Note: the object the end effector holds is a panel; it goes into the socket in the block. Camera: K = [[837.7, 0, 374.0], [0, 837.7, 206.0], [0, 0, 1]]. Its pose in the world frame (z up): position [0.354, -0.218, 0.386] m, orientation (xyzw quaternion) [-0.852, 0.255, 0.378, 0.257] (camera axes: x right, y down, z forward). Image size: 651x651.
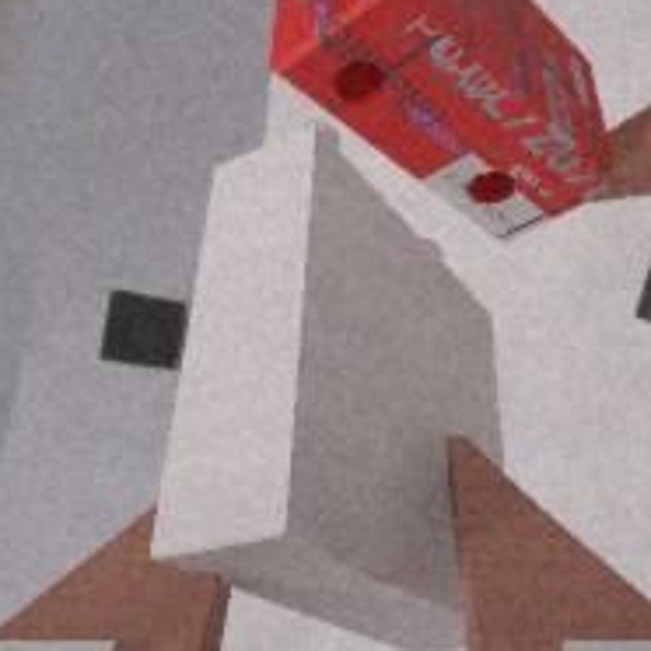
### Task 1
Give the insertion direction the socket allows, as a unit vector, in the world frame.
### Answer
[0.17, 0.97, -0.17]

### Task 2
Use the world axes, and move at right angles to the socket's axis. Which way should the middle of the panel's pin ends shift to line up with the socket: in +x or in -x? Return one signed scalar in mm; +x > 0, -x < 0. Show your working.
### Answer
Move right ≈ 10.4 mm, along [0.62, -0.24, -0.75]
Move away from the camera ≈ -3.6 mm, along [-0.77, 0.02, -0.64]
x: 10.4 × 0.62 + -3.6 × -0.77 = 9.2 mm
Answer: 9.2

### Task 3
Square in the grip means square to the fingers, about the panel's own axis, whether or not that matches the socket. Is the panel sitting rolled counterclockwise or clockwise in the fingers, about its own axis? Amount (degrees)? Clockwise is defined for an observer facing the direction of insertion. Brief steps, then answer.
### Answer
Across its leading end, its midline runs from [349, 204] to [391, 189]
Square in the fingers, that would run from [345, 197] to [394, 197]
So it's rolled about 31° counterclockwise
Answer: counterclockwise, 31 degrees

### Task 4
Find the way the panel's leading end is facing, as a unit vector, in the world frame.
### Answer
[0.18, 0.97, -0.18]

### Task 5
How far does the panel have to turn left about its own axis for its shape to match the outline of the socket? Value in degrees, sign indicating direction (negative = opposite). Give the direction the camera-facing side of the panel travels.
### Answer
11

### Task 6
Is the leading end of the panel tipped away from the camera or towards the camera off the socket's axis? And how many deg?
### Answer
towards, 1 degree

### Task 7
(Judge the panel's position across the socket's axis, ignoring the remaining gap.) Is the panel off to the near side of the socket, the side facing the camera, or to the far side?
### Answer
far

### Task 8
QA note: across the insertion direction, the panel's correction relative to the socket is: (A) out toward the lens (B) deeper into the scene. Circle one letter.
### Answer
A

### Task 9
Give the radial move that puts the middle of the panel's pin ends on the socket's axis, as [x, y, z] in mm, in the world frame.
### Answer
[9.2, -2.6, -5.5]

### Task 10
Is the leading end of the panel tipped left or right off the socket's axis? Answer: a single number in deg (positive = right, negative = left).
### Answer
1

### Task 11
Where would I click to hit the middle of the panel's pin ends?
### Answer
[370, 197]

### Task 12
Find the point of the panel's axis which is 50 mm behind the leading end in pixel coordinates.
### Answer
[364, 503]

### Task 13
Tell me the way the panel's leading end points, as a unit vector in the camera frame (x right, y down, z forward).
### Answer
[0.01, -0.79, 0.62]

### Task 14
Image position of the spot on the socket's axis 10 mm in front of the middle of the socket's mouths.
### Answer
[433, 185]

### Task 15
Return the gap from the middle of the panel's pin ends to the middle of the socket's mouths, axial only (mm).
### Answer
9.2 mm

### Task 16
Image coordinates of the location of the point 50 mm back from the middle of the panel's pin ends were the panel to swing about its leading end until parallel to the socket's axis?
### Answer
[369, 501]

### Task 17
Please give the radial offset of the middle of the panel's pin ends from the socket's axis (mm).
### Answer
11.0 mm
